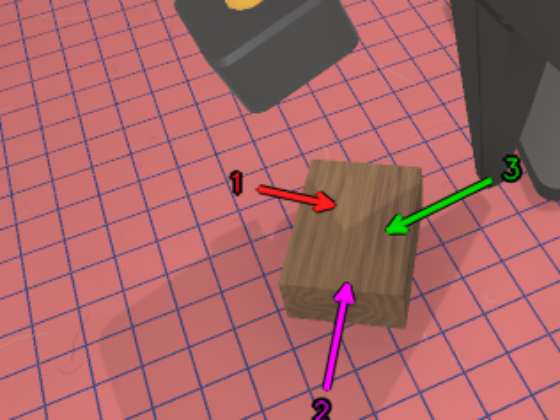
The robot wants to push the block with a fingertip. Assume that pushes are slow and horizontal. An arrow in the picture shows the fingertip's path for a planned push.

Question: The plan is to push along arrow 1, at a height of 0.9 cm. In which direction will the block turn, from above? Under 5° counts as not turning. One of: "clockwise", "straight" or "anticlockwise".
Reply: clockwise
